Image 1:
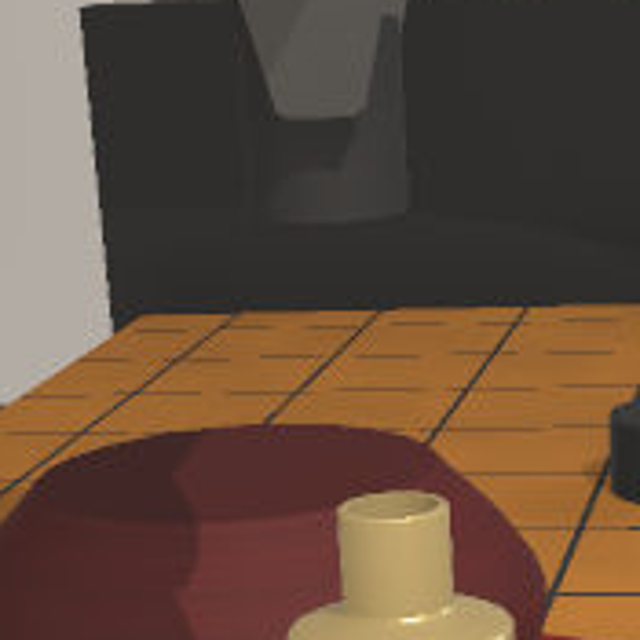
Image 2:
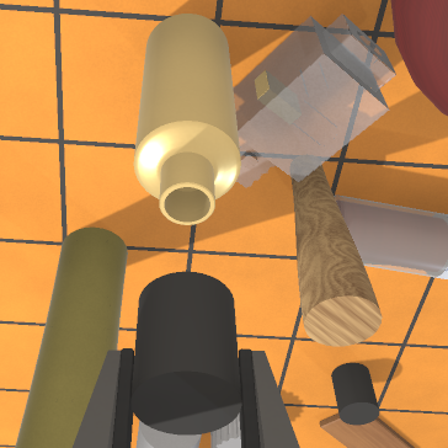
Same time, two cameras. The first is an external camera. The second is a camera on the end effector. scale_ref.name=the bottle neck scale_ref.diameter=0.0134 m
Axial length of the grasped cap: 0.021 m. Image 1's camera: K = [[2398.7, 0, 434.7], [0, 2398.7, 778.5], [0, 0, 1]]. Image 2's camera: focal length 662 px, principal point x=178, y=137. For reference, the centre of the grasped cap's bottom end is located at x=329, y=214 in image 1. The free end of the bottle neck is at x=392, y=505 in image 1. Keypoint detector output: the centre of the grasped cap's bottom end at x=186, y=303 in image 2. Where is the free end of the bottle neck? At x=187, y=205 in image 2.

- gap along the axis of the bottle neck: 34.5 mm
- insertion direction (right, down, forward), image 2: [0.01, -0.58, 0.82]
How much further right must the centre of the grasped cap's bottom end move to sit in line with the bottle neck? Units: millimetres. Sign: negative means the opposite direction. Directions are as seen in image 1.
5.2
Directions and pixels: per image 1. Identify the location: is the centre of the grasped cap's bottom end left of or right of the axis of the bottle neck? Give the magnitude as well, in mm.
left, 5.2 mm
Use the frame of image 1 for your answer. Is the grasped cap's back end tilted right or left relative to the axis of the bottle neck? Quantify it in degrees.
0 degrees
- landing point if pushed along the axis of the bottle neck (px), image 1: x=349, y=507
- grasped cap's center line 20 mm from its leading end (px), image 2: x=186, y=398
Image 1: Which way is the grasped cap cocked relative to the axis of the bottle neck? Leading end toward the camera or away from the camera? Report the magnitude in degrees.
0 degrees
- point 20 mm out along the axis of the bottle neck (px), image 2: x=187, y=266
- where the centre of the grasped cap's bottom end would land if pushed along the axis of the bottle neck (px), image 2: x=186, y=187
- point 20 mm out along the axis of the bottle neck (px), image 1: x=382, y=338
